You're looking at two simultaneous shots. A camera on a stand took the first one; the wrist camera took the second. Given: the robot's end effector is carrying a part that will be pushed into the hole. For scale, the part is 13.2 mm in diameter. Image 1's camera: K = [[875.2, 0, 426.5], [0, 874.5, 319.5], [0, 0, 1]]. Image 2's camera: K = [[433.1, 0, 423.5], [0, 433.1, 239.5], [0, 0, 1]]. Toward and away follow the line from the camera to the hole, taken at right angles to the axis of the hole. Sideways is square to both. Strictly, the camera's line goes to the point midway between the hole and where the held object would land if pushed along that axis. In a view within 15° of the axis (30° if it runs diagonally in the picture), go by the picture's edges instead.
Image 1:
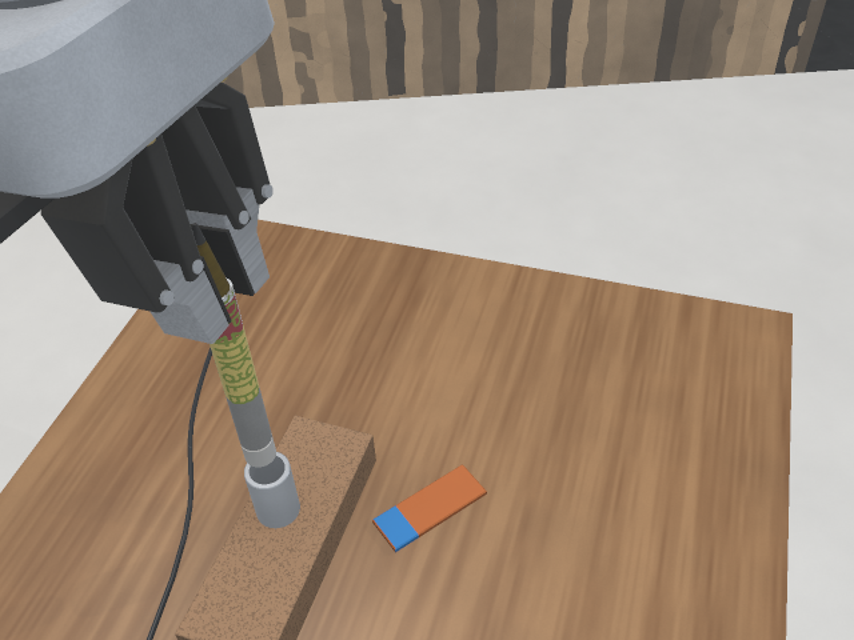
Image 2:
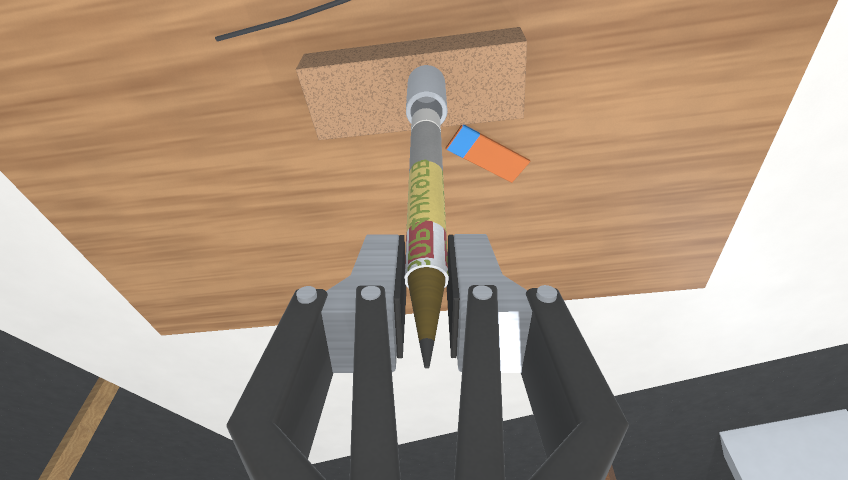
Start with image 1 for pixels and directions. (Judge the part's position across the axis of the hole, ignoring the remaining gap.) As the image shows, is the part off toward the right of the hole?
No
